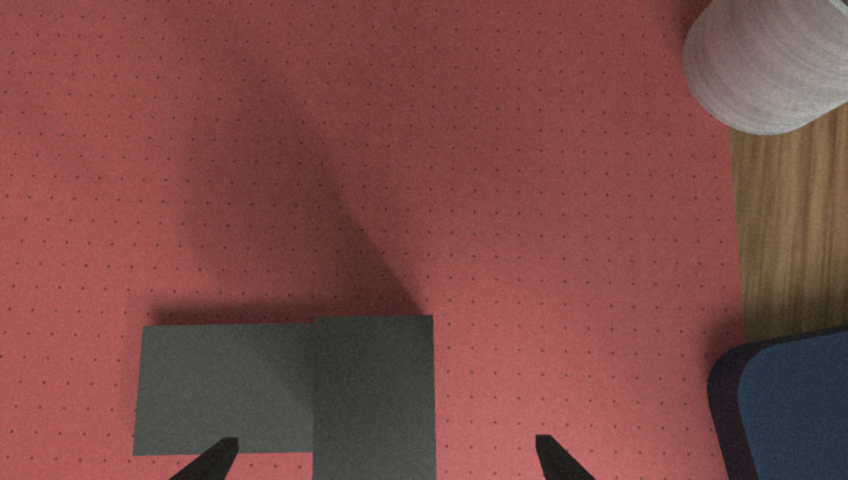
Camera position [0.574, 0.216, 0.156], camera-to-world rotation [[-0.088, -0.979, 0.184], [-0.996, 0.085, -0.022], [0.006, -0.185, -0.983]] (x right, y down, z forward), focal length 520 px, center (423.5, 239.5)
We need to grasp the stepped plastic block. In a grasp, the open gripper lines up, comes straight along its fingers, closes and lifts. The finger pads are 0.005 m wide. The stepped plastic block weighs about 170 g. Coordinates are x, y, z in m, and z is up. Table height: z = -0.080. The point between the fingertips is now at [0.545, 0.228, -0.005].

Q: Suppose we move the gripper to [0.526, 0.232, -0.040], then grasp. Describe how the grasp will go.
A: The fingers miss it, and close on air.

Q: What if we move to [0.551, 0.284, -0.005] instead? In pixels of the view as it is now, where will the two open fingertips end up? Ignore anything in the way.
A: [46, 438] and [344, 435]

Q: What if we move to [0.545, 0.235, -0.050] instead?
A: [260, 421] and [490, 419]

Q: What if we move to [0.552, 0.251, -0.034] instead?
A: [201, 410] and [449, 407]

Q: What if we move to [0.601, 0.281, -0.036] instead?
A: [121, 278] and [356, 276]

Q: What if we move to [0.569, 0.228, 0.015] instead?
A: [210, 362] and [539, 359]

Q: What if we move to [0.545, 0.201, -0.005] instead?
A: [332, 434] and [628, 431]

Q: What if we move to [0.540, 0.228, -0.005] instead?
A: [238, 459] and [537, 456]
